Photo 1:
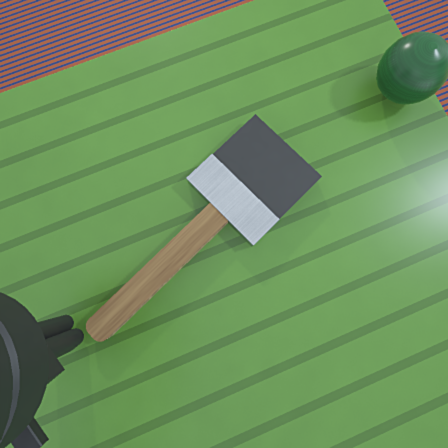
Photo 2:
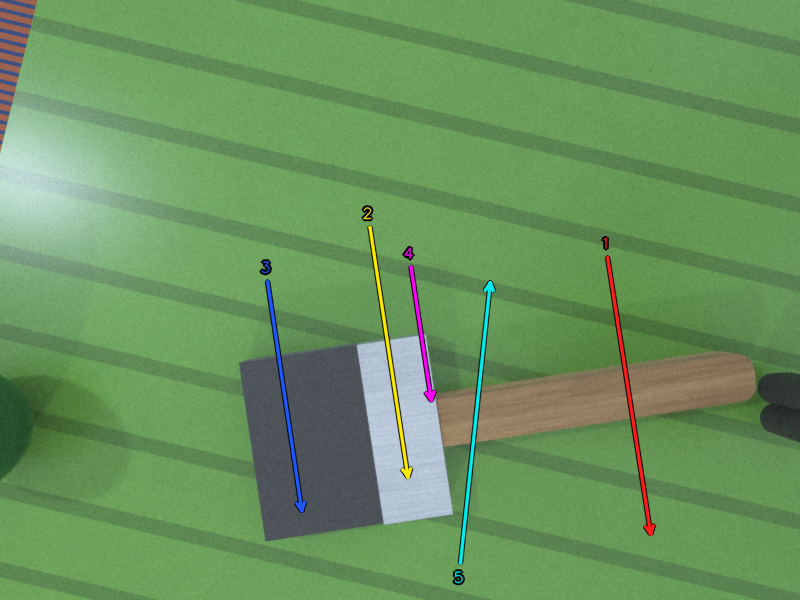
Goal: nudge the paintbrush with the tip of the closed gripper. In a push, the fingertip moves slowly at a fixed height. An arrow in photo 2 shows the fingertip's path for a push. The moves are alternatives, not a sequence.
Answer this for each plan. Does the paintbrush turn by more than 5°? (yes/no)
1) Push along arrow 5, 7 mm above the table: yes
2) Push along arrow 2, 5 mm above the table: yes
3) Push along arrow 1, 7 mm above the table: yes
